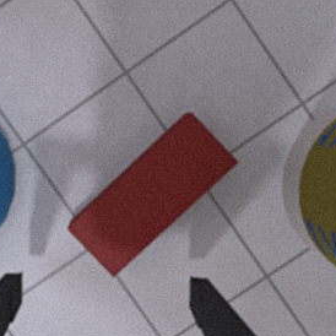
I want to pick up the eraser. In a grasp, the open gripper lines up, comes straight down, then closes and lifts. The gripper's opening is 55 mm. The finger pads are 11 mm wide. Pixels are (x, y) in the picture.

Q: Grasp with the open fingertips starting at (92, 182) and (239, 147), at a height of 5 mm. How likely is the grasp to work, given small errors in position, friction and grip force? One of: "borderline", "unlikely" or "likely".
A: borderline
